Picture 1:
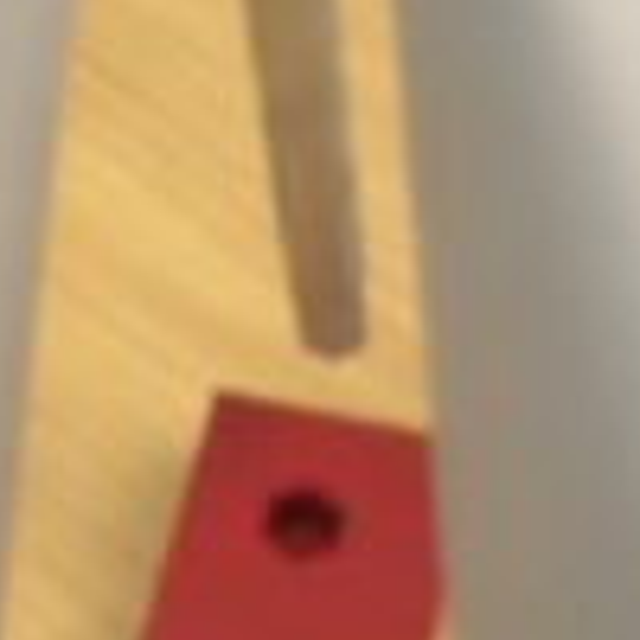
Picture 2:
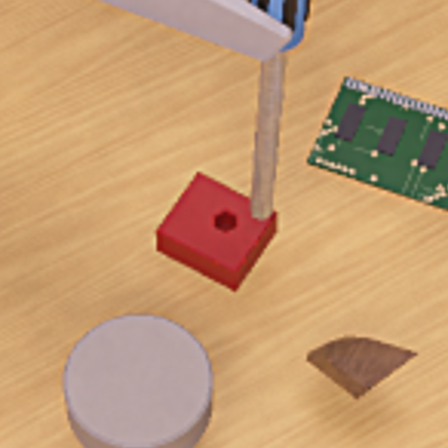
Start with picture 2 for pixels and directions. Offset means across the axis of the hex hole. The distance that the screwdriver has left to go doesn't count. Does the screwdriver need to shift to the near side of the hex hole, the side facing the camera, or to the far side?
far
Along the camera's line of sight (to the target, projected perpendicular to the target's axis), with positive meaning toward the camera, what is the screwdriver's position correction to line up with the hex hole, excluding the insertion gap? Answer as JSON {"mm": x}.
{"mm": -5.6}
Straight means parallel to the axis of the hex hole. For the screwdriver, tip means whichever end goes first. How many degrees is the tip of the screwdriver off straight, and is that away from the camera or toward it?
6°, toward the camera
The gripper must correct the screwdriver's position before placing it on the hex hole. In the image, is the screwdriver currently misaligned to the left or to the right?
To the right
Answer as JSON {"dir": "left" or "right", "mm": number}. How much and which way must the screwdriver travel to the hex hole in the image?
{"dir": "left", "mm": 10.7}
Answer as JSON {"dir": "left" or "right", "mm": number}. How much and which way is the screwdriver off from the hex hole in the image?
{"dir": "right", "mm": 10.7}
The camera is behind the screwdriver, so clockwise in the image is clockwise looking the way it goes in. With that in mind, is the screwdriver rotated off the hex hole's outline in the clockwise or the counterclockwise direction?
It's rotated off in the counterclockwise direction.
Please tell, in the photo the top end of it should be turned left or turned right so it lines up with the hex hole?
left
